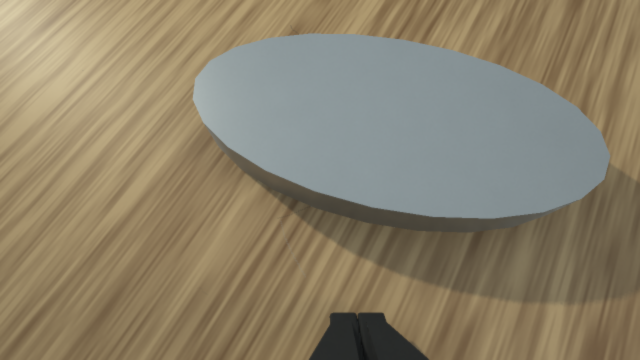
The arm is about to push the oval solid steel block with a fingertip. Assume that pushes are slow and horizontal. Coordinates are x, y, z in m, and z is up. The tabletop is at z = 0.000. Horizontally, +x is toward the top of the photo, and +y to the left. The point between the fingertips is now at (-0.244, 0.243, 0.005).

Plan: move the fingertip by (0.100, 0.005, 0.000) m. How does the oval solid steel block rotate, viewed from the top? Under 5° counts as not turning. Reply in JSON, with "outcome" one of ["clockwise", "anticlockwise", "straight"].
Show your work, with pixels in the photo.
The push goes from (356, 322) to (335, 82).
In the photo, it goes mostly up.
The center of mass is at (385, 128). Projected to the push's height, it's at (383, 134).
The push's line passes left of the center of mass.
Pushing up, left of the center of mass, turns it clockwise.
Answer: {"outcome": "clockwise"}

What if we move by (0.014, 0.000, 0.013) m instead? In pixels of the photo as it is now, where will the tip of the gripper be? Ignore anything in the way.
(358, 275)

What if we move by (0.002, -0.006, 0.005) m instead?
(374, 316)

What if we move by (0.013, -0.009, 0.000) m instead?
(379, 282)

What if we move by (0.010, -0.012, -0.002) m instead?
(390, 293)

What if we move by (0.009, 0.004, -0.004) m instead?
(343, 296)

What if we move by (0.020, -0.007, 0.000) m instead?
(374, 262)
